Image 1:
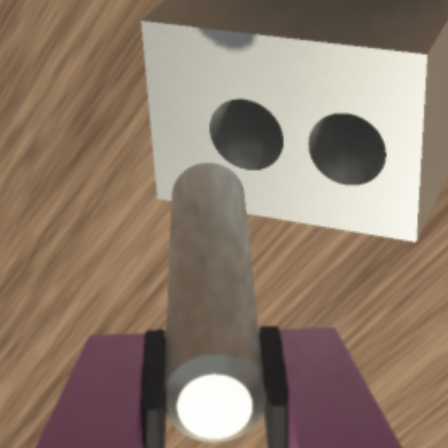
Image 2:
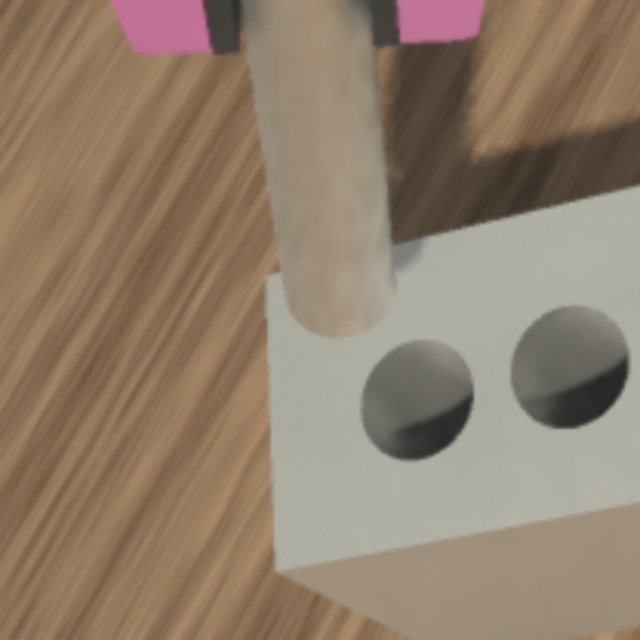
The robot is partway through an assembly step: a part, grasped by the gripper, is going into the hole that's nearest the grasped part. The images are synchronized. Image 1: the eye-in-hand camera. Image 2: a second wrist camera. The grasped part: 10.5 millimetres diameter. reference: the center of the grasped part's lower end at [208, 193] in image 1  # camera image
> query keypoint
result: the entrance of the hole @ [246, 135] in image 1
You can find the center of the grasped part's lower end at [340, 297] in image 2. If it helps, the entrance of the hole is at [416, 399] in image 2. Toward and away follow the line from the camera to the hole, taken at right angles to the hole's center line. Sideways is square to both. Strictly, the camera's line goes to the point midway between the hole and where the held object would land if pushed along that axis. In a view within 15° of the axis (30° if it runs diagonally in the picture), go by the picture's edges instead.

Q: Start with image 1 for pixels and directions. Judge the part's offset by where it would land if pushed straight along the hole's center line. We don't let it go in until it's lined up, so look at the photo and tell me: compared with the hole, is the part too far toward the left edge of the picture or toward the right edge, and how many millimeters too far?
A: Toward the right edge, 0.8 mm
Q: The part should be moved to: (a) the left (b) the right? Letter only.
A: a
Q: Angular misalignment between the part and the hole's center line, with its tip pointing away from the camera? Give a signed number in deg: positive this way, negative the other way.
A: 21
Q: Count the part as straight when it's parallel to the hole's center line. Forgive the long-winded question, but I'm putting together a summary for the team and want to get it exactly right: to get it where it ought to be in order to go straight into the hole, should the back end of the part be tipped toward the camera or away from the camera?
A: Away
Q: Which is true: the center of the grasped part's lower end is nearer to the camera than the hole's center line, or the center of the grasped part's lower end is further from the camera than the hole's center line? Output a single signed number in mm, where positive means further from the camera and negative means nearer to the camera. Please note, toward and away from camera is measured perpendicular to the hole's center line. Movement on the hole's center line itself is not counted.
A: -3.8
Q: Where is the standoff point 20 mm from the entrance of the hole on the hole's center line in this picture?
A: [199, 195]
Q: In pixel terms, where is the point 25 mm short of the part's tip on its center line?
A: [210, 264]
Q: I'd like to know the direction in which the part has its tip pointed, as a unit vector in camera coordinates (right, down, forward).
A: [-0.04, -0.46, 0.89]
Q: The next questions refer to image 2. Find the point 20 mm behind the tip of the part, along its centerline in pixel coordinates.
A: [327, 180]
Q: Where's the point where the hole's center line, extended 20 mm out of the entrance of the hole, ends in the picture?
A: [329, 339]
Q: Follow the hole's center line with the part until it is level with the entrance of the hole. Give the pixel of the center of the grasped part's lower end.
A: [439, 369]
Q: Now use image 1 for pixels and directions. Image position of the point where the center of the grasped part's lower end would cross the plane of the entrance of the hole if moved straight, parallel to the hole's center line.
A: [262, 122]
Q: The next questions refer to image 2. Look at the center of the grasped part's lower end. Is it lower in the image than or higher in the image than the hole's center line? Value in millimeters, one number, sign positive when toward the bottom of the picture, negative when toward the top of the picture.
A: -3.9
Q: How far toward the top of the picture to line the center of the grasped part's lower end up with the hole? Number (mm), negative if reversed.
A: -3.9
